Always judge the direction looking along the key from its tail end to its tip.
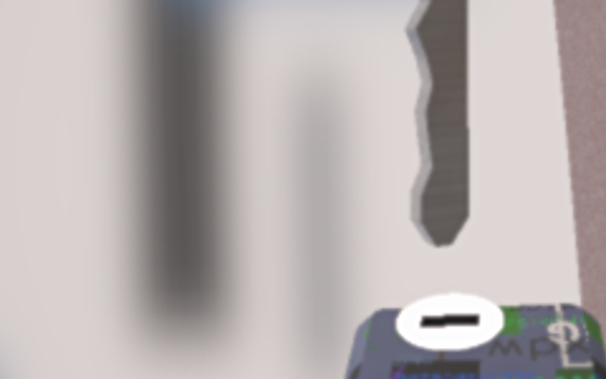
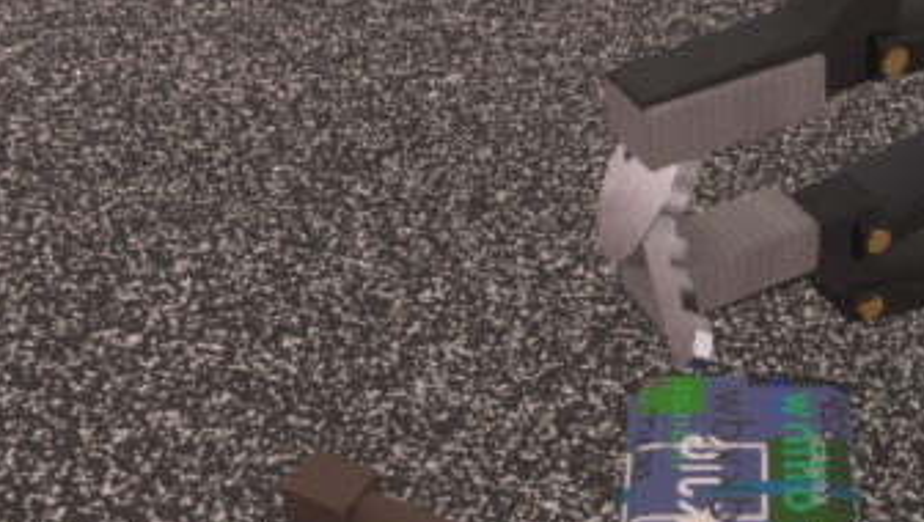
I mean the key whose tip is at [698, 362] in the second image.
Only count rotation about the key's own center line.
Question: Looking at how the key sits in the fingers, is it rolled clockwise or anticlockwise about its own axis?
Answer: Anticlockwise
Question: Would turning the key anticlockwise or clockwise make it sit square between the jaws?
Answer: Clockwise
